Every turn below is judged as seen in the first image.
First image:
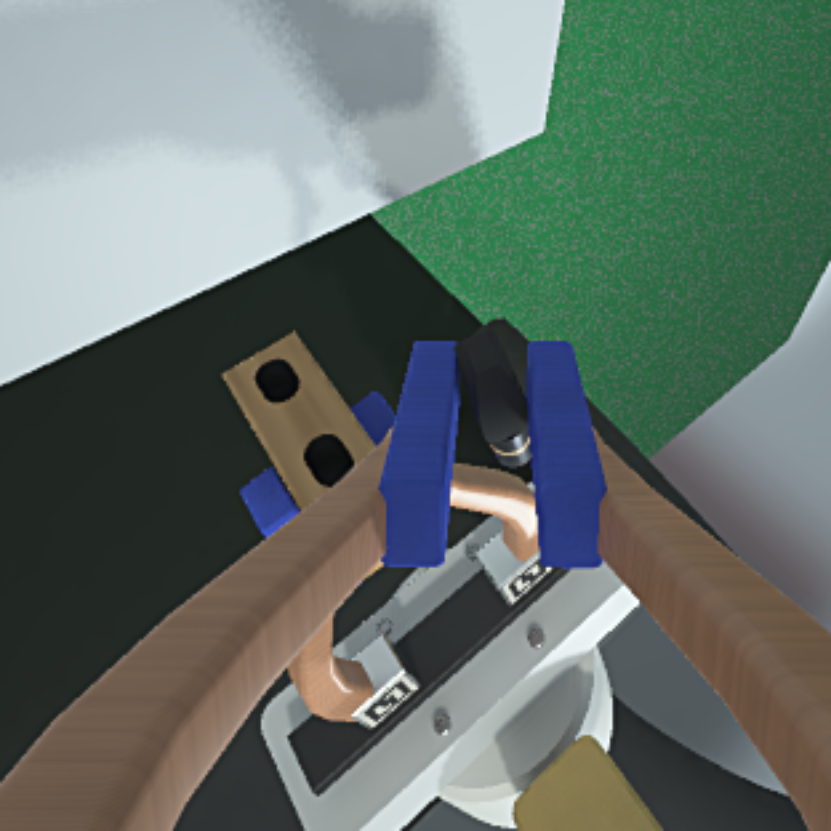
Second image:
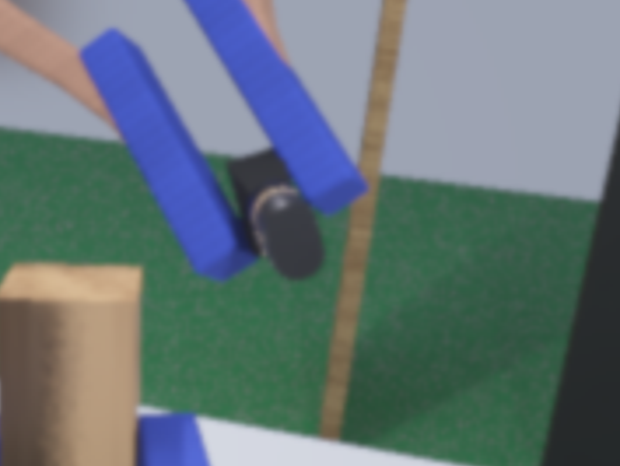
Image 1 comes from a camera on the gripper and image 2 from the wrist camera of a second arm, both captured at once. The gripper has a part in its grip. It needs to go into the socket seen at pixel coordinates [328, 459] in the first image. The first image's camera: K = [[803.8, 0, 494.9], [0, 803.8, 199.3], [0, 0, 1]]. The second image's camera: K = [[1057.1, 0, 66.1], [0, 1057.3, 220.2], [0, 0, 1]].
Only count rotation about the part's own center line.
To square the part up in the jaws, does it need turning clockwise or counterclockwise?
Clockwise

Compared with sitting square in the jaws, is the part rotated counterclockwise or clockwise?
Counterclockwise
